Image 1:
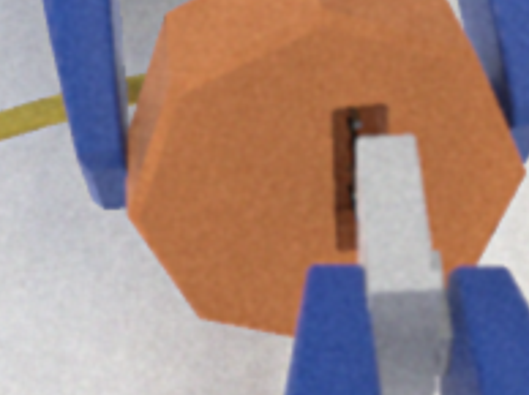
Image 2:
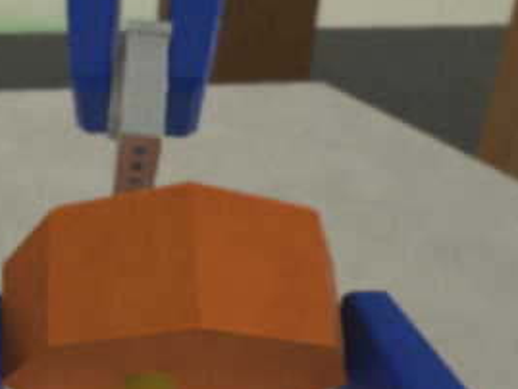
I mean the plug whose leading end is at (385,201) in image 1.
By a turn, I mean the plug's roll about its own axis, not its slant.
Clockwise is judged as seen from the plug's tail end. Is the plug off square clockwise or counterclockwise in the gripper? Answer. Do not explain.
counterclockwise
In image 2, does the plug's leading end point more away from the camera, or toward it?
toward
